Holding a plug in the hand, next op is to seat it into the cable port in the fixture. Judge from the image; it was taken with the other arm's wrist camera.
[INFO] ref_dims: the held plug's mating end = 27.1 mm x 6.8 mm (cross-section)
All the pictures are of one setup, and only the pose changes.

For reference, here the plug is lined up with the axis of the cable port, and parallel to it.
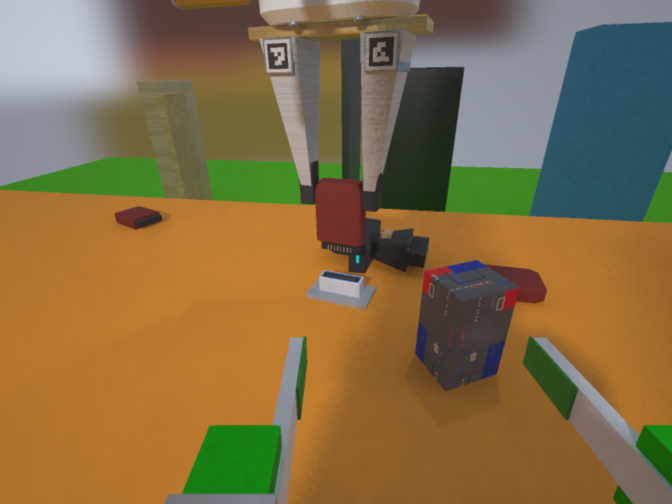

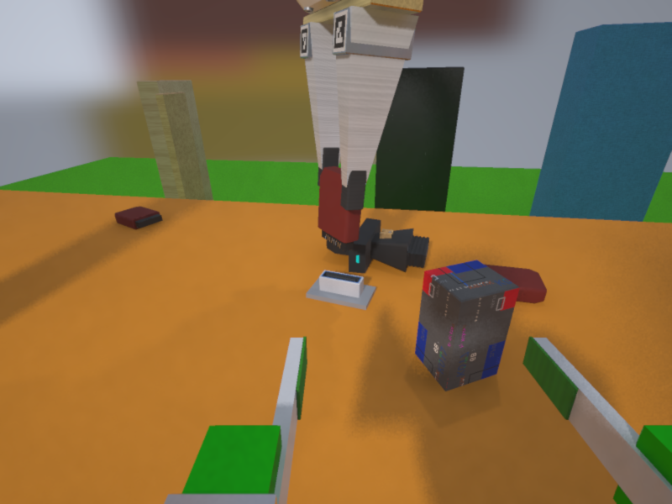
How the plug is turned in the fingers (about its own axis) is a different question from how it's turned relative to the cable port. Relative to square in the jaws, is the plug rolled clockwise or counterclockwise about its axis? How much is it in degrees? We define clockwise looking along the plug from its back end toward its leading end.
16.0 deg counterclockwise
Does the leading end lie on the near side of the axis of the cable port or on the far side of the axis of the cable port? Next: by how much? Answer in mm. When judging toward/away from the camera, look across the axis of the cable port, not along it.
3.9 mm to the near side
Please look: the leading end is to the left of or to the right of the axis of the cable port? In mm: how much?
3.0 mm left
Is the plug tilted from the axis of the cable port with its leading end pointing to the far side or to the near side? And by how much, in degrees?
0.3 deg to the near side
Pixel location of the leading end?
(336, 243)
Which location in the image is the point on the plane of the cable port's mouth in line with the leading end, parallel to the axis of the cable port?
(337, 279)

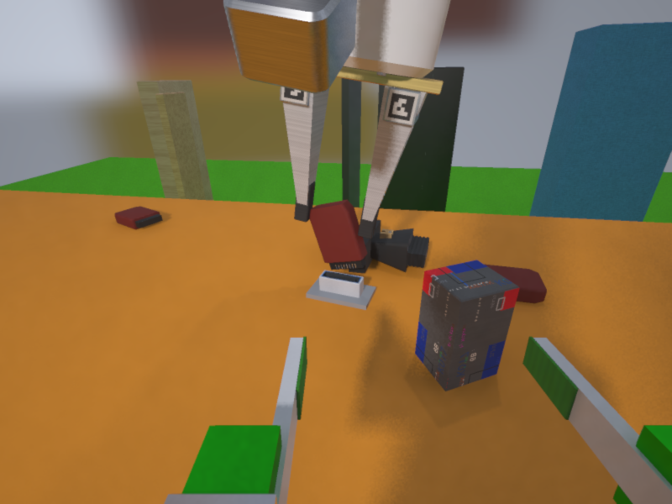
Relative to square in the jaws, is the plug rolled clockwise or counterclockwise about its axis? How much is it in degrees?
11.1 deg clockwise
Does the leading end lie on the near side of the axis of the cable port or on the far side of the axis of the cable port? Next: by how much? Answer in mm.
6.2 mm to the far side
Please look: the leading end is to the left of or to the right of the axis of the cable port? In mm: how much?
5.3 mm right
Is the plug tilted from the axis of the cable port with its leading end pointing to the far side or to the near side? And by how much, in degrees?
5.7 deg to the near side
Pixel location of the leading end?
(348, 266)
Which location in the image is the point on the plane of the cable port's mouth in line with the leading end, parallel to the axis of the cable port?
(348, 272)

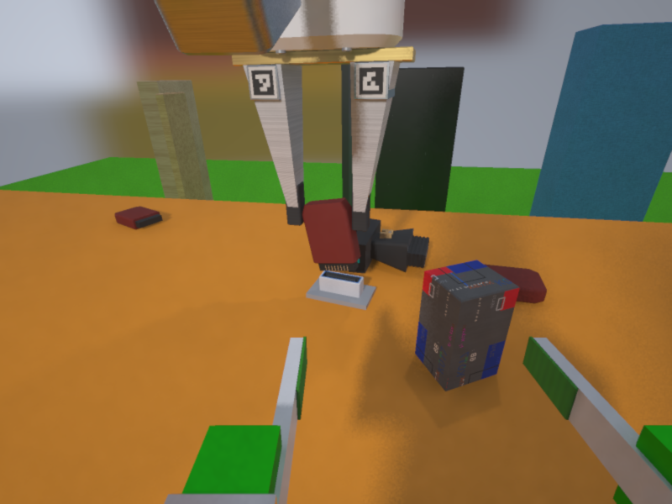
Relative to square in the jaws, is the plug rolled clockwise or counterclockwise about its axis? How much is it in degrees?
7.6 deg clockwise
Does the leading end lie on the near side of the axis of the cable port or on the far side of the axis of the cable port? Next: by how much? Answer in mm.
6.4 mm to the near side
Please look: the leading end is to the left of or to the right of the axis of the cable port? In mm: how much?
1.6 mm left
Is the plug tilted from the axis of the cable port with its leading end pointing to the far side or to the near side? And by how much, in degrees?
4.5 deg to the near side
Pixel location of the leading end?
(339, 268)
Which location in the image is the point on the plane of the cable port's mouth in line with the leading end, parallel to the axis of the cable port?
(339, 281)

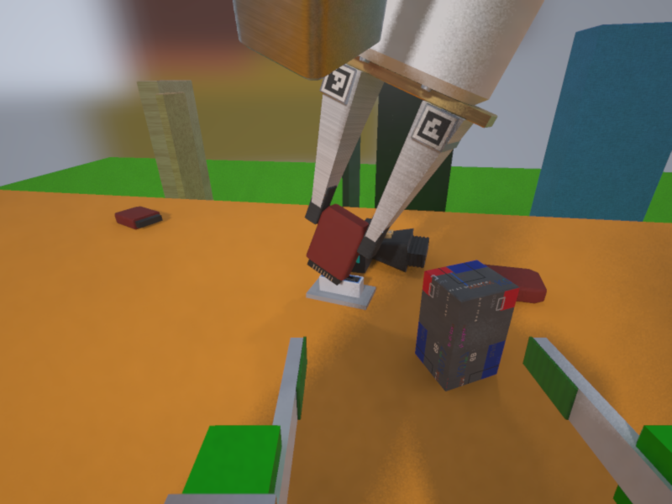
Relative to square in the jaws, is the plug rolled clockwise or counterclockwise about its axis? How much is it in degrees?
0.0 deg
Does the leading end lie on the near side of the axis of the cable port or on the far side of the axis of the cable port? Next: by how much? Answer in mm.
5.9 mm to the near side
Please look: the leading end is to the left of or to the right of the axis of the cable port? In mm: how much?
12.3 mm left
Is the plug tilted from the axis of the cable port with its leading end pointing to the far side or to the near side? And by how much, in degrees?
6.8 deg to the far side
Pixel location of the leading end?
(324, 273)
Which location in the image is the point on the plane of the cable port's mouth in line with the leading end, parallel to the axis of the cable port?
(324, 281)

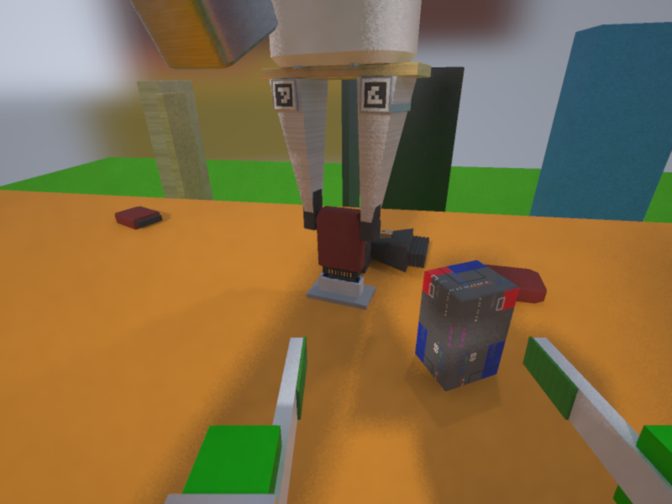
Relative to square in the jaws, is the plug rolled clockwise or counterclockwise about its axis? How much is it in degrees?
7.9 deg counterclockwise
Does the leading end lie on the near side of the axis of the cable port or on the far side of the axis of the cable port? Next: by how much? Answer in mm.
0.0 mm
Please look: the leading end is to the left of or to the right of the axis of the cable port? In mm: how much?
0.2 mm right
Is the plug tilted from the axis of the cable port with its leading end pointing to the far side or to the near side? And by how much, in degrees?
0.1 deg to the far side
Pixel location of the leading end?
(341, 273)
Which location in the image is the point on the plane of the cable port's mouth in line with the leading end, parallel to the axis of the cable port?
(341, 276)

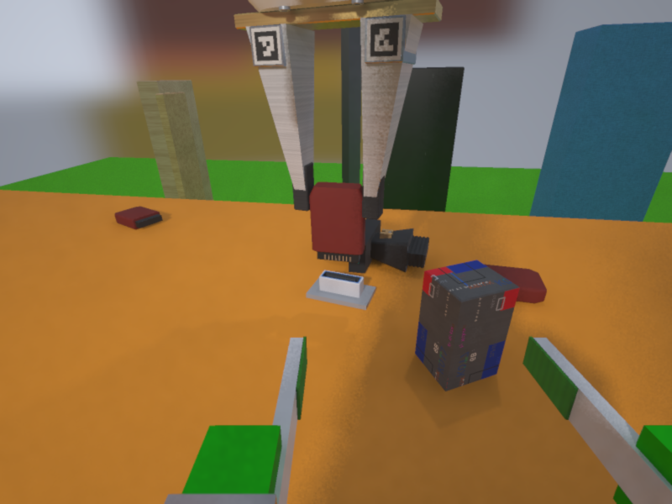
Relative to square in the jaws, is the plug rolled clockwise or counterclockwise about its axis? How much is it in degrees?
9.1 deg counterclockwise
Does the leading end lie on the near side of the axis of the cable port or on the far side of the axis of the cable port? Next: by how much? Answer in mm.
19.6 mm to the near side
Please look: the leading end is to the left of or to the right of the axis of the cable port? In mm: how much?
1.6 mm left
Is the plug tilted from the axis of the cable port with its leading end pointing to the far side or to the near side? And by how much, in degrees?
2.0 deg to the far side
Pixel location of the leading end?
(338, 258)
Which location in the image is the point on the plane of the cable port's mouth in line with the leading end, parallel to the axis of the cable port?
(339, 291)

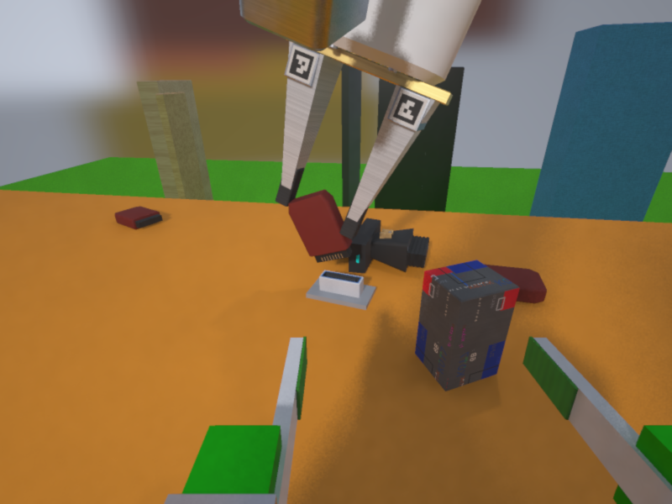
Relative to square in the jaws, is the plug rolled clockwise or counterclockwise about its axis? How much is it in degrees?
5.1 deg counterclockwise
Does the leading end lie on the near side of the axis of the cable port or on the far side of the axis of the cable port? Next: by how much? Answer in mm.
4.4 mm to the far side
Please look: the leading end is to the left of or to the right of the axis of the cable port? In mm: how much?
4.7 mm left
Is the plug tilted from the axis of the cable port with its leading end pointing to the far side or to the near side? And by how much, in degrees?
2.1 deg to the near side
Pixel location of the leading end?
(334, 257)
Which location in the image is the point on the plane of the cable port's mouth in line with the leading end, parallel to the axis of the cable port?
(334, 273)
